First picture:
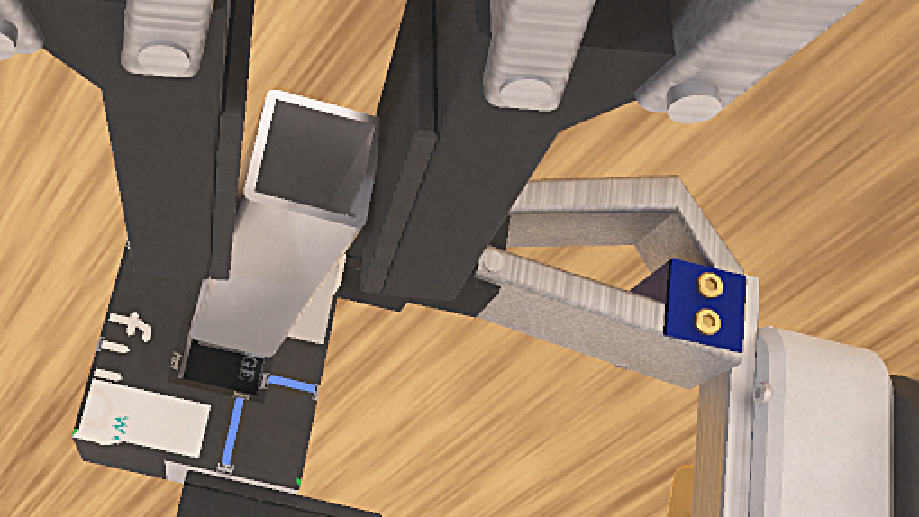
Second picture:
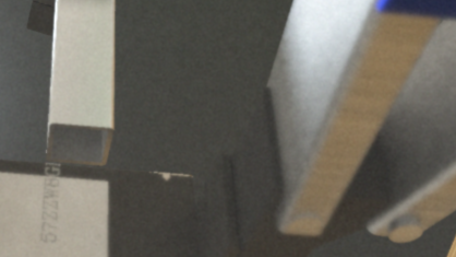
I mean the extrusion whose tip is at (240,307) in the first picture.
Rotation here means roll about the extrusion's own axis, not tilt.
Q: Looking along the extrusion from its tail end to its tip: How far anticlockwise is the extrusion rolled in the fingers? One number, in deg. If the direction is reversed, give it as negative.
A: -8

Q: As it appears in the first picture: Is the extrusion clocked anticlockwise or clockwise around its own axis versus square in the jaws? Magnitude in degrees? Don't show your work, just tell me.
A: Clockwise, 8 deg

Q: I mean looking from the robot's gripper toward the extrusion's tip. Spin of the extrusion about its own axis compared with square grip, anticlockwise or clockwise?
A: Clockwise

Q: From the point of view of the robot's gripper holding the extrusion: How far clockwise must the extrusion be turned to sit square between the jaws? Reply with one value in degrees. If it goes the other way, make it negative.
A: -8
